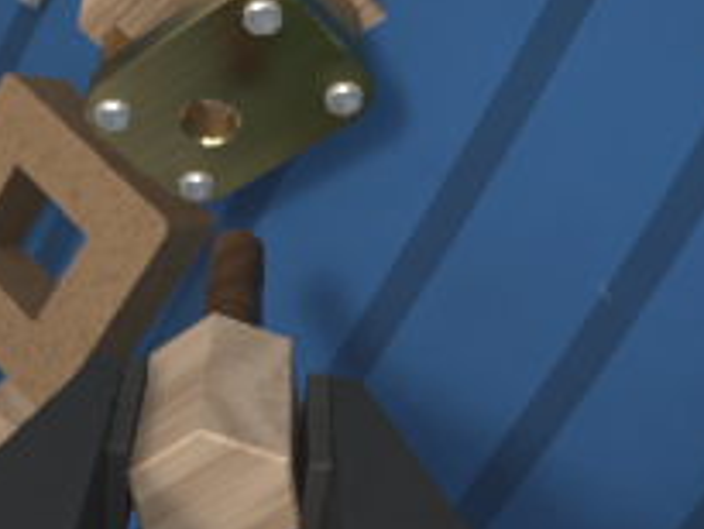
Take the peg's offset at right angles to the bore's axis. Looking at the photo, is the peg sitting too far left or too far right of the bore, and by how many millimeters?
Too far right, 5.0 mm

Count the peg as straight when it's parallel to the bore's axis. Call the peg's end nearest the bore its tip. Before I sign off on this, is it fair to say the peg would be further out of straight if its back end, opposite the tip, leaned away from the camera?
No

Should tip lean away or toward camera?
toward

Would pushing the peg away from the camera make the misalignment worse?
Yes

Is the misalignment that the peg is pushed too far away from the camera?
Yes

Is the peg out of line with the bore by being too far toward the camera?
No

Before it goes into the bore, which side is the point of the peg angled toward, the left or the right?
It's angled toward the right.

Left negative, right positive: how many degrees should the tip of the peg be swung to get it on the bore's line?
-2.1°

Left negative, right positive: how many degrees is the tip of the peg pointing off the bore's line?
2.1°
